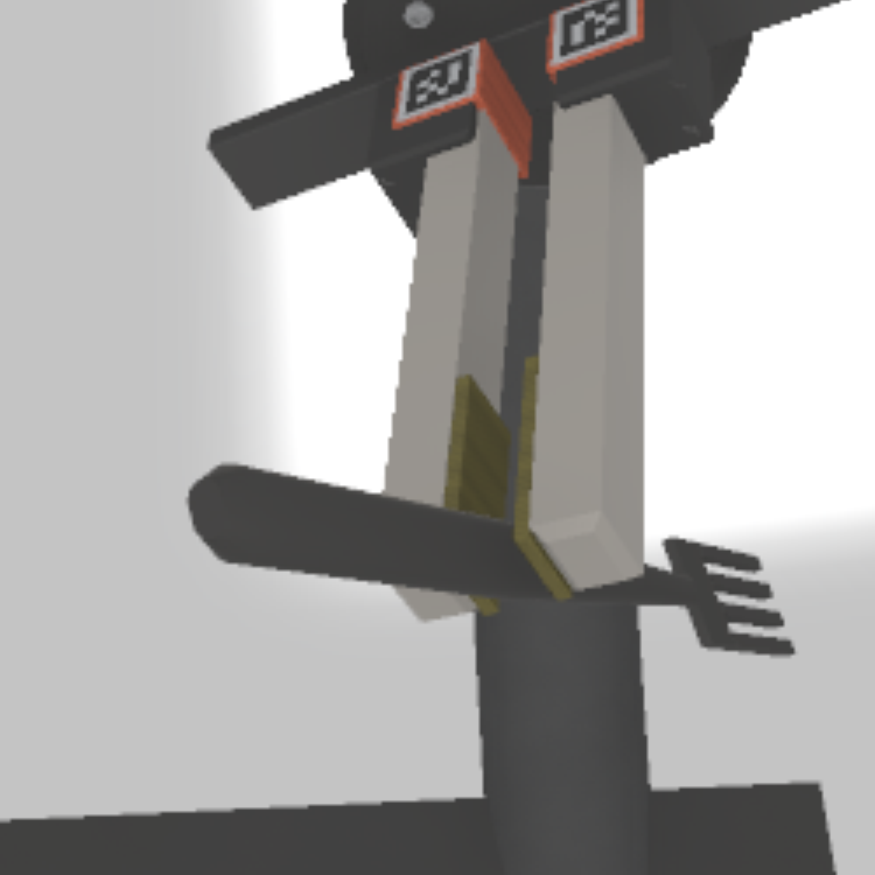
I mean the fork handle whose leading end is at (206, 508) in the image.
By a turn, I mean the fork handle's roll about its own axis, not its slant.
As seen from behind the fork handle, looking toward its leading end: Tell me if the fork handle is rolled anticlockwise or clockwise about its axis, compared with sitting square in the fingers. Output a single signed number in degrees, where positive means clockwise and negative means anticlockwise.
10
